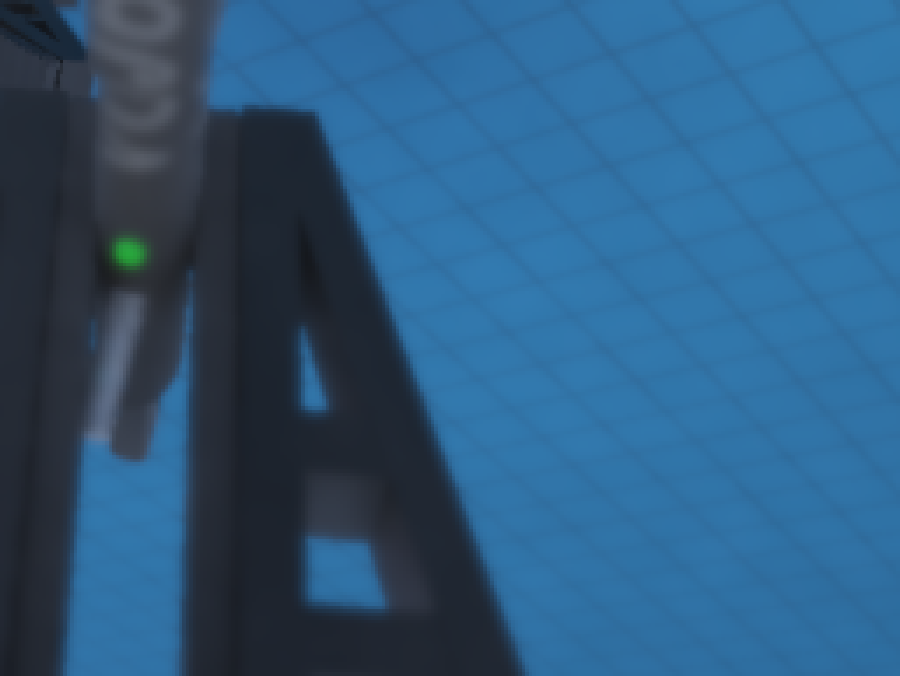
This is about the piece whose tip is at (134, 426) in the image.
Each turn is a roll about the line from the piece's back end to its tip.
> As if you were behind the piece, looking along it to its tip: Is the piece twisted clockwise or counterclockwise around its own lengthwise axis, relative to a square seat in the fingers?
Clockwise
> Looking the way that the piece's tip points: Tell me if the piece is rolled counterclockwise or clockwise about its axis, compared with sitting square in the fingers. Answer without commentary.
Clockwise
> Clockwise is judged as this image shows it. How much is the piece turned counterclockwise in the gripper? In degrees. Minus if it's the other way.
-11.3
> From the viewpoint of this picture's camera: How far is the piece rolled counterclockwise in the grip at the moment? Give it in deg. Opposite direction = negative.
-11.3
